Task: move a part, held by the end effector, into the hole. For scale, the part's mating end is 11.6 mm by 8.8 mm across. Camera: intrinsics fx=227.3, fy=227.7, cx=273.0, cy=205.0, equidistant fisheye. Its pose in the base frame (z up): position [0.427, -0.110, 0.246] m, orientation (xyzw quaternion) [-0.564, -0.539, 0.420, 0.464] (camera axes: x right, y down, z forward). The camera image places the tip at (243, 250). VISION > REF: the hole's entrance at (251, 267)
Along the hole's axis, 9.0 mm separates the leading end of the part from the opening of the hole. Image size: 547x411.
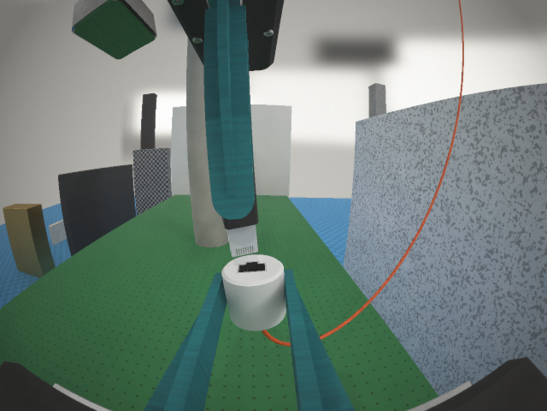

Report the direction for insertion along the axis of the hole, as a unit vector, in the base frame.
[-0.01, 0.09, -1.00]

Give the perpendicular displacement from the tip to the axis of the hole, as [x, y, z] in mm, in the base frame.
[-0.1, 2.7, 0.2]

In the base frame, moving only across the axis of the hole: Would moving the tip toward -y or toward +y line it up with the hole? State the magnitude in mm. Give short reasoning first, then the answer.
Move to the right ≈ 2.7 mm, along [-0.09, 0.99, 0.09]
Move away from the viewer ≈ -0.2 mm, along [-1.00, -0.09, 0.00]
y: 2.7 × 0.99 + -0.2 × -0.09 = 2.7 mm
So: 2.7 mm +y

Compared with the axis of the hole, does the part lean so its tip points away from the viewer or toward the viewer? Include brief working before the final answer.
Tip at (243, 250)
10 mm back along its center line: (241, 231)
If it were straight, that would be at (241, 229)
The difference has a component of 1.4 px toward the viewer
At about 0.76 px/mm, that's 1.4 / 0.76 = 1.8 mm
Its back end leans asin(1.8 / 10) = 10° that way, so its tip points away from the viewer
So: Away

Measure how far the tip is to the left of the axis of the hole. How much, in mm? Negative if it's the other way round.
+2.7

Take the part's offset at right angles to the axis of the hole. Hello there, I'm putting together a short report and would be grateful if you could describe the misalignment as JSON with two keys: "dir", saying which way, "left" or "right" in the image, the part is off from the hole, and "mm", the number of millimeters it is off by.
{"dir": "left", "mm": 2.7}

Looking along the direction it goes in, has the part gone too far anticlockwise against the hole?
Yes

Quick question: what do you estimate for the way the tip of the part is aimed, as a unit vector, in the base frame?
[-0.19, 0.09, -0.98]
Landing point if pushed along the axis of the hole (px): (246, 268)
